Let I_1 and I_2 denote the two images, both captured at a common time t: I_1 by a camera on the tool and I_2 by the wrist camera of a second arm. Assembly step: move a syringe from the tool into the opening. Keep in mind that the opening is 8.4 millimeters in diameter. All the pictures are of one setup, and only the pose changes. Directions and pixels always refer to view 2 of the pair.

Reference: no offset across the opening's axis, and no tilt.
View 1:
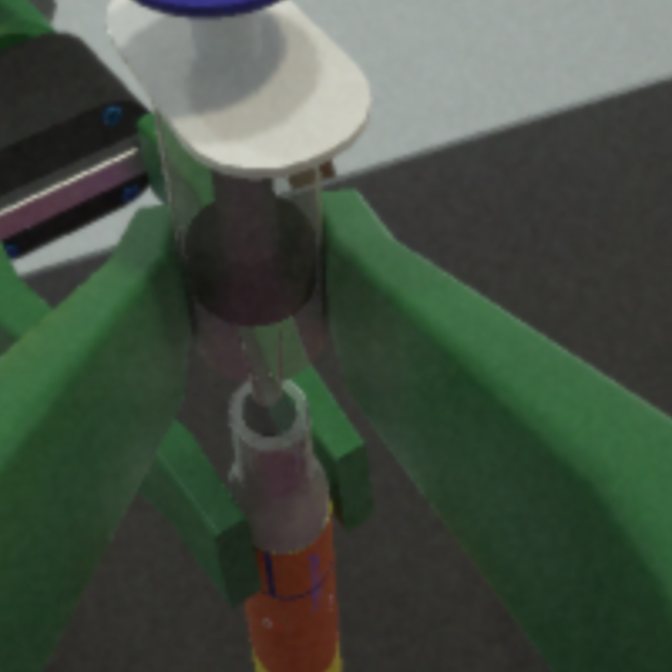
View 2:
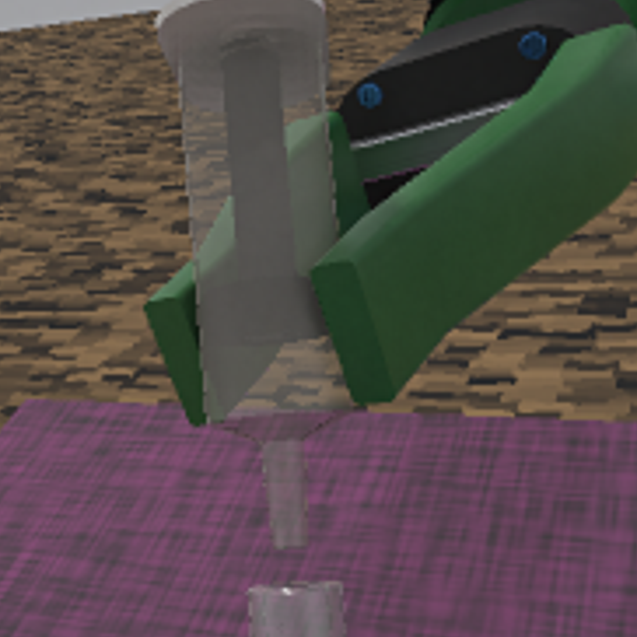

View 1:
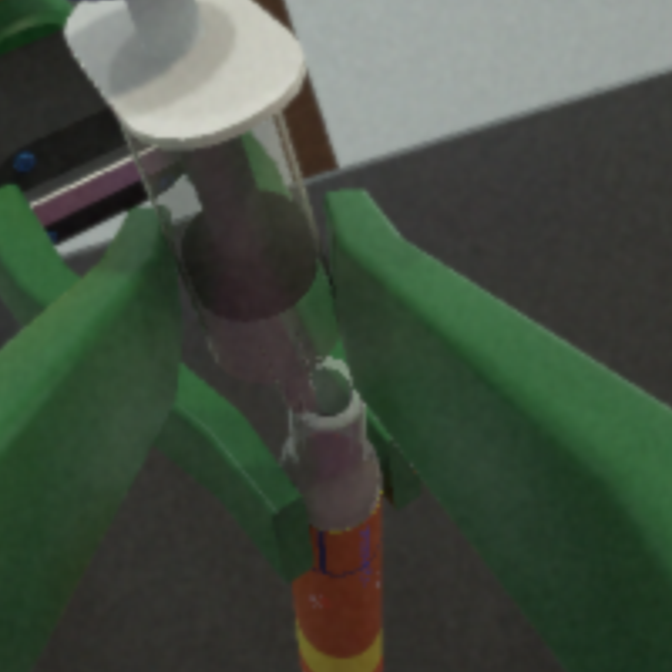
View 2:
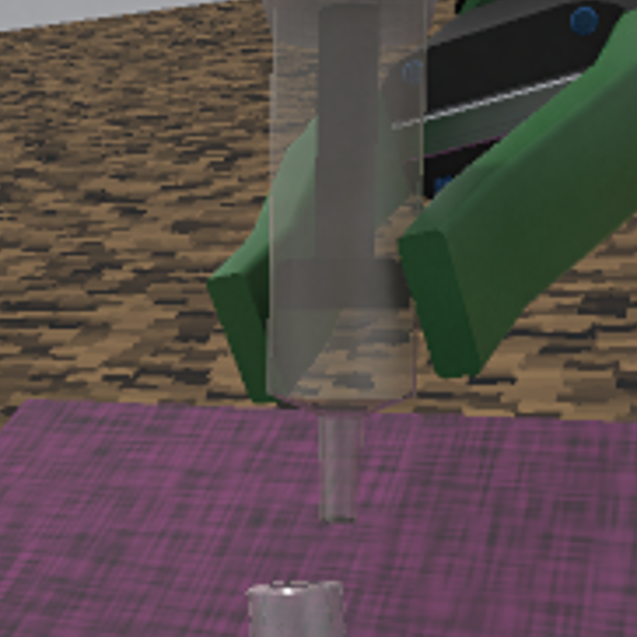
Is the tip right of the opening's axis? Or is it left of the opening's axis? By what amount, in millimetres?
right, 6.4 mm
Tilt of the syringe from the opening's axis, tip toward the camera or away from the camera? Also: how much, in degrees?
away, 9.4°
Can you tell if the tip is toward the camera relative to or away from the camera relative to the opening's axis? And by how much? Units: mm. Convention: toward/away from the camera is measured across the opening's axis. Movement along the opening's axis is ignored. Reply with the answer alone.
away, 3.4 mm
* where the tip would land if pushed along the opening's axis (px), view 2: x=343, y=579
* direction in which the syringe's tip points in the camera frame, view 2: [-0.01, 1.00, 0.10]
